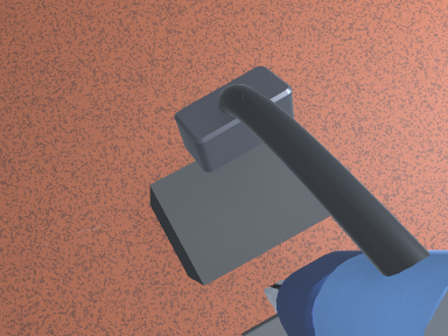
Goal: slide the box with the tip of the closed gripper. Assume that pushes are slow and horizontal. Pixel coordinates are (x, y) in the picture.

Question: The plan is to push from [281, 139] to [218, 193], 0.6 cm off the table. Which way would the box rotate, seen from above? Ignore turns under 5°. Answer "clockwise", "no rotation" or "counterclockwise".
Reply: counterclockwise
